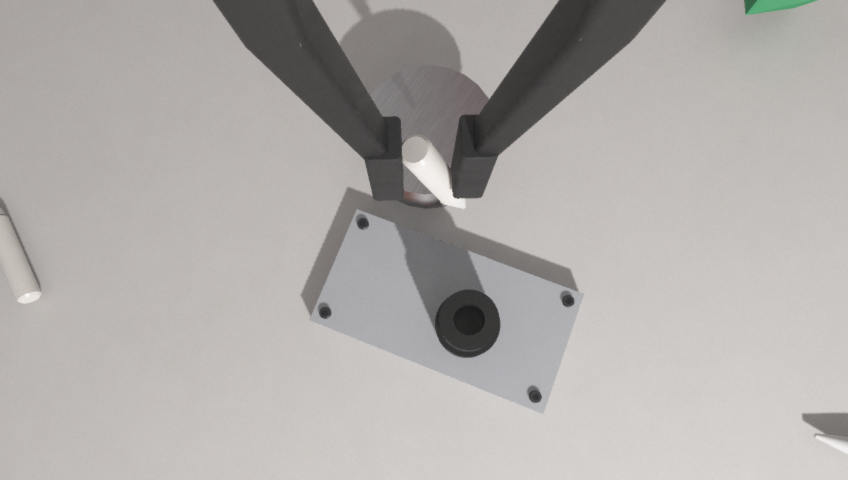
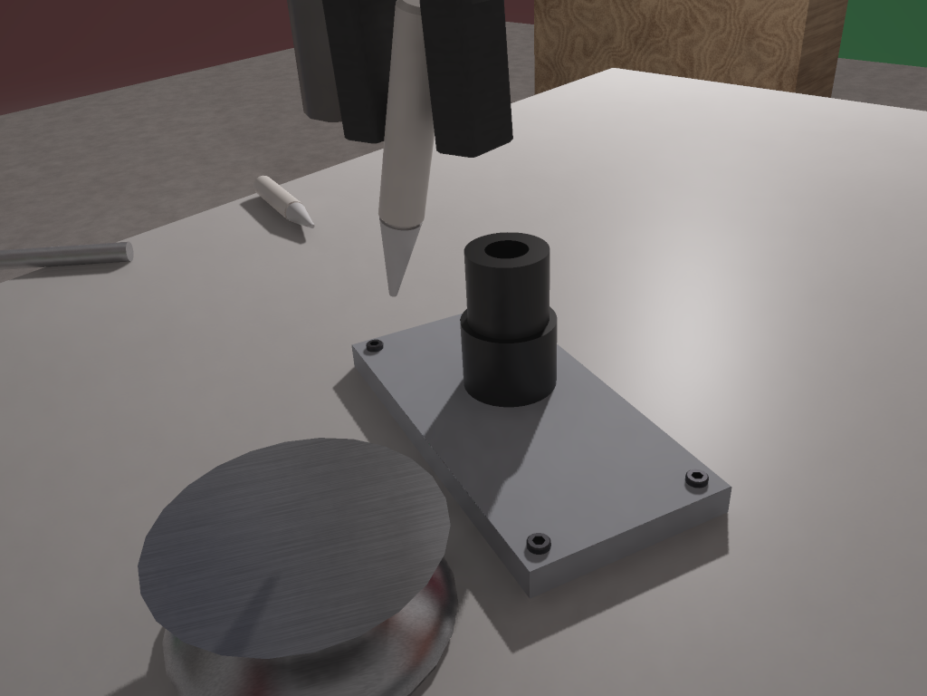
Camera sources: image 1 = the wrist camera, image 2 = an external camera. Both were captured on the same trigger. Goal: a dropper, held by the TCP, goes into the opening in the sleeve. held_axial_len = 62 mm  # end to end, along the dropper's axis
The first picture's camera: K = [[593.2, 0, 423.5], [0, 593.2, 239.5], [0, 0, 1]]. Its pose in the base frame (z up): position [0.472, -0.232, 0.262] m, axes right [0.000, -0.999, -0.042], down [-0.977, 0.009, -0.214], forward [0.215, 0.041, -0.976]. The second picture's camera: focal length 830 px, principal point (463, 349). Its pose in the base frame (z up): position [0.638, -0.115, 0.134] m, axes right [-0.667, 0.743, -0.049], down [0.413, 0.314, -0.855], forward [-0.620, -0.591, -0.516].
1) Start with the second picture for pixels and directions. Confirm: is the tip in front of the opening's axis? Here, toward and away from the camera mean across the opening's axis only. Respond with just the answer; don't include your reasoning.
yes
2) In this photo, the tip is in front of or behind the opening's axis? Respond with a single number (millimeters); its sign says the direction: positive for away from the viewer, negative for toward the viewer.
-30.4
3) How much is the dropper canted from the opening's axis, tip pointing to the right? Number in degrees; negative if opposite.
-10.3
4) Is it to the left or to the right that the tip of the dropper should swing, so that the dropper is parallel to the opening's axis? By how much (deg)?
right, 10.3 deg
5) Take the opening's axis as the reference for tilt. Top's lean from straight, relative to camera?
8.8° toward the camera.
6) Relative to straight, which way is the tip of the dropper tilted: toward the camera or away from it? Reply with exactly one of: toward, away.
away
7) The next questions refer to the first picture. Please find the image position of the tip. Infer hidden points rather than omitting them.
(463, 206)
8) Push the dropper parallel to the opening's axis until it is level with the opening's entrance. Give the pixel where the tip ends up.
(463, 209)
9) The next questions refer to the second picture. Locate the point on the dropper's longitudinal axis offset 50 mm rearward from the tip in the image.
(416, 69)
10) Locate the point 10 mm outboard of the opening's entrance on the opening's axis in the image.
(505, 211)
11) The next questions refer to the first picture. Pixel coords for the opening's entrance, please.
(469, 319)
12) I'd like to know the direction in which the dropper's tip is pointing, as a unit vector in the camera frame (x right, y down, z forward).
[0.27, 0.19, 0.94]
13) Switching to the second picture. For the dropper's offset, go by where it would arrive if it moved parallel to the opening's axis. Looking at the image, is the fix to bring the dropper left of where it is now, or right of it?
The fix is to bring it right.
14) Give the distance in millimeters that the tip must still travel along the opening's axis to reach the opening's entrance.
4.7 mm
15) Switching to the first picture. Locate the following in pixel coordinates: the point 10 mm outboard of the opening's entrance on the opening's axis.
(470, 316)
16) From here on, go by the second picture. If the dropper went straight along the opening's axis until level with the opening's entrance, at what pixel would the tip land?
(395, 313)
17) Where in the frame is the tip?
(393, 294)
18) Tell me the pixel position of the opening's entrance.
(506, 249)
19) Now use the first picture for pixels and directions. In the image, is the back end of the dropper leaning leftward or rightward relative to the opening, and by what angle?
Leftward, 13.5°
